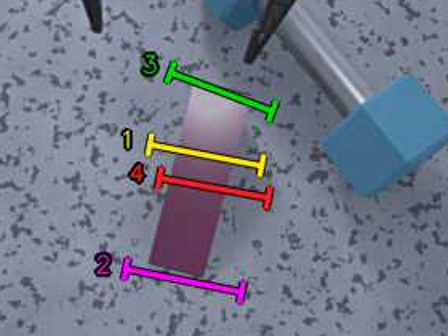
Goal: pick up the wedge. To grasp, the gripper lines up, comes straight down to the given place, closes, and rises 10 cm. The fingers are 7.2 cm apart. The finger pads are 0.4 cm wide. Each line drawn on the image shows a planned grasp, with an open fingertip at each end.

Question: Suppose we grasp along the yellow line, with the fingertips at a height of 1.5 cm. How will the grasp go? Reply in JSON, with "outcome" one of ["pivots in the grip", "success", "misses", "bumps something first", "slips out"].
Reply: {"outcome": "success"}
